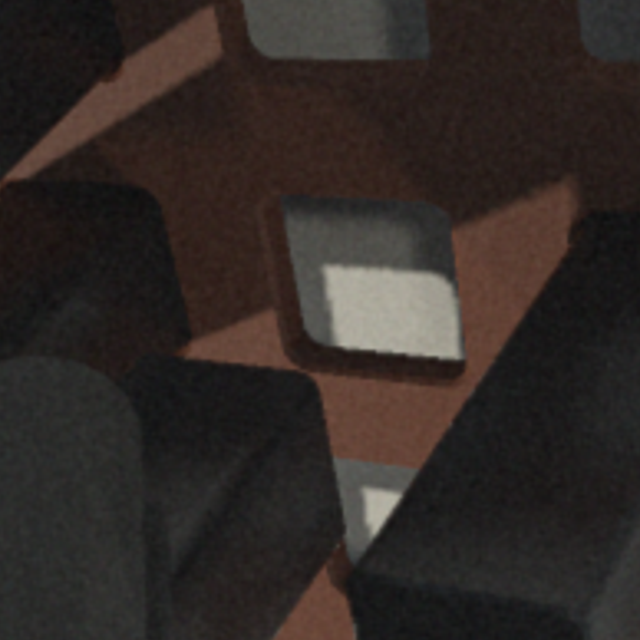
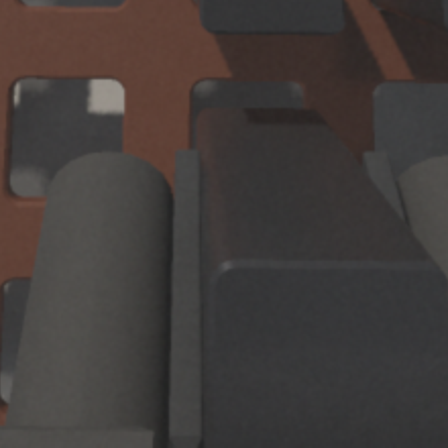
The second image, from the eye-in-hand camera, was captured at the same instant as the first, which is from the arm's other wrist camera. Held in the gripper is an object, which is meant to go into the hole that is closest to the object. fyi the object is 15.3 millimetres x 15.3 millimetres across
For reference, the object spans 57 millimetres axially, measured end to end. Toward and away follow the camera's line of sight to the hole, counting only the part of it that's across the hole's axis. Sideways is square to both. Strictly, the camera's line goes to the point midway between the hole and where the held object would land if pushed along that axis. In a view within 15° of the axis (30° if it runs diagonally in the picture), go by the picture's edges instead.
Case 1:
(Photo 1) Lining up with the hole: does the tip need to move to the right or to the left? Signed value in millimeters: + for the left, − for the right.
-0.2
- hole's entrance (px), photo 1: [362, 291]
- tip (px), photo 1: [242, 445]
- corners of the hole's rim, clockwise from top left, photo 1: [256, 195], [445, 206], [467, 385], [290, 365]
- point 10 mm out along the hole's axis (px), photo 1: [307, 364]
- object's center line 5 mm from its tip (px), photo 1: [210, 487]
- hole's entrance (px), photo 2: [249, 142]
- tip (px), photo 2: [260, 176]
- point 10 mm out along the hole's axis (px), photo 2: [254, 158]
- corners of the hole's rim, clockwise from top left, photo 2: [192, 81], [305, 82], [307, 205], [191, 204]
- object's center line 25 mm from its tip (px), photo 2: [281, 241]
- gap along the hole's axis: 20.5 mm
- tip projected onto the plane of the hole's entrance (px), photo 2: [249, 140]
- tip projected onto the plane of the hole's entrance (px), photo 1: [360, 291]
